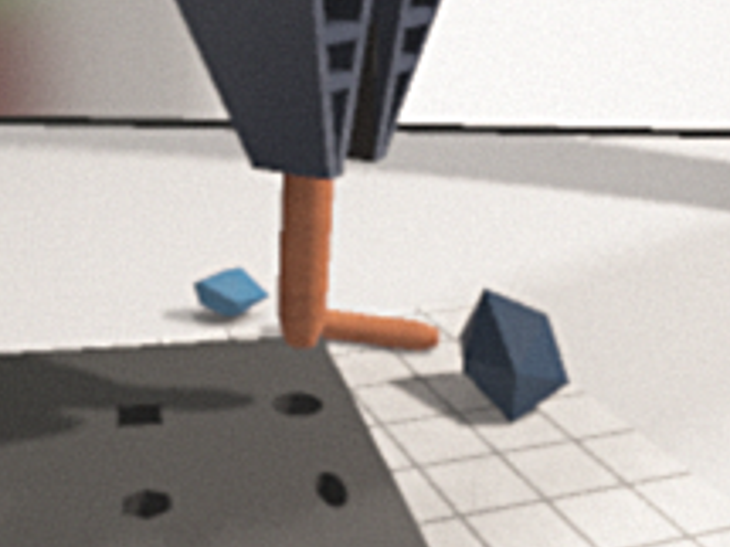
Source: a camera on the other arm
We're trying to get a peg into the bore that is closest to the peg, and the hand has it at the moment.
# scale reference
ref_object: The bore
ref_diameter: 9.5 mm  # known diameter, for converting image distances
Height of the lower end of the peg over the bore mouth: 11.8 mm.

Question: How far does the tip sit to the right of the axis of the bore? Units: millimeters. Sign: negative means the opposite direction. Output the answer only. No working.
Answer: 0

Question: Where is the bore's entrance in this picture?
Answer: (297, 404)

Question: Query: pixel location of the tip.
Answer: (300, 342)

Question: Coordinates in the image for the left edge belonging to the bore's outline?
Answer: (271, 403)

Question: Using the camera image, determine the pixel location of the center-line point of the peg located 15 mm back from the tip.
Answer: (304, 263)

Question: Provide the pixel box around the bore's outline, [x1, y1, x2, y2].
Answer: [271, 392, 323, 416]

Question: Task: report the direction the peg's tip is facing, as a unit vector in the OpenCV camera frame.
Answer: [-0.03, 0.95, 0.32]

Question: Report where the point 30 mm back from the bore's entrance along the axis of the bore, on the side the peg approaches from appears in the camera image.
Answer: (300, 249)

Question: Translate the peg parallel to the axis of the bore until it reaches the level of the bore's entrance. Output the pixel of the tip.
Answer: (299, 400)
